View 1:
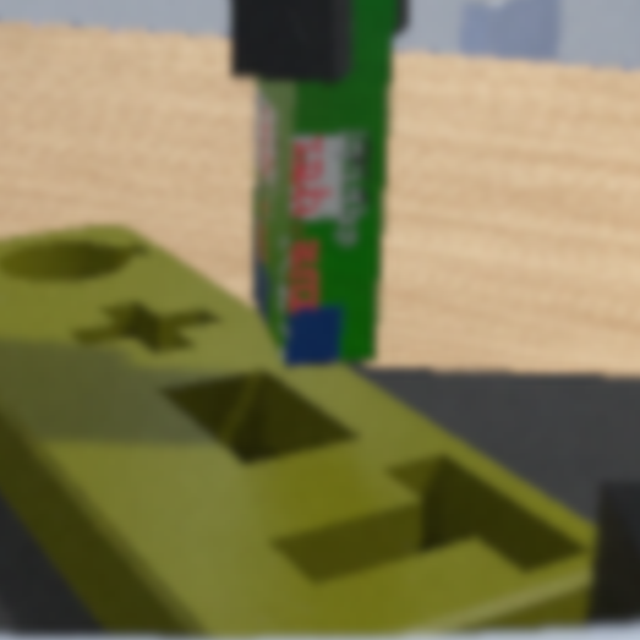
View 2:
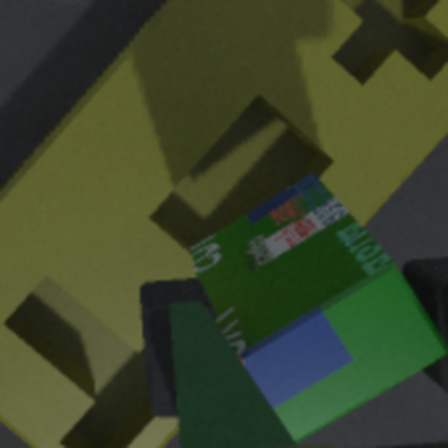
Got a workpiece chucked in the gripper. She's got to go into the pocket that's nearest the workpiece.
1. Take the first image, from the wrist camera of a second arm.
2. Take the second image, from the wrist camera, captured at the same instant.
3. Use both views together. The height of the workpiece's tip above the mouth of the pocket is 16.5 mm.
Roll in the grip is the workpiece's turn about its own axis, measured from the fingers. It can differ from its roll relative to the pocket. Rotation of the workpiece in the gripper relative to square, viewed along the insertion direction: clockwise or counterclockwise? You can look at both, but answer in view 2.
Counterclockwise

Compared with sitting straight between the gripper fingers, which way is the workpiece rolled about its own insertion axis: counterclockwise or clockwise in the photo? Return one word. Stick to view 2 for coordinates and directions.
counterclockwise

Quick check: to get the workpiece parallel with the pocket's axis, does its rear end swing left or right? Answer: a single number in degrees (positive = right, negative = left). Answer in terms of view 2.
3

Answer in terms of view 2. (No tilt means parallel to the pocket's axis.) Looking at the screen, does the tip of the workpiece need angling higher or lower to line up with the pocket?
Lower

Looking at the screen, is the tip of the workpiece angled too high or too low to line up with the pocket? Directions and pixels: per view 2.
Too high

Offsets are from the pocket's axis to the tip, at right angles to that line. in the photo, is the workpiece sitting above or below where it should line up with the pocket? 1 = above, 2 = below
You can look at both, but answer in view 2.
2

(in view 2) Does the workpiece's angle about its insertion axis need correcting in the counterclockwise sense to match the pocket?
Yes.
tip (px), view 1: [310, 329]
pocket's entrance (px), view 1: [255, 413]
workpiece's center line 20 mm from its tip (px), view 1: [314, 228]
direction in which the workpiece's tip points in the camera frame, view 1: [-0.01, 0.95, 0.30]
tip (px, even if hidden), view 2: [271, 240]
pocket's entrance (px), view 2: [241, 189]
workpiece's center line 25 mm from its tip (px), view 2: [286, 270]
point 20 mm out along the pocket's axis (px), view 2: [255, 200]
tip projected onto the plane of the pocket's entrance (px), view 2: [259, 228]
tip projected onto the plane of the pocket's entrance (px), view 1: [310, 411]
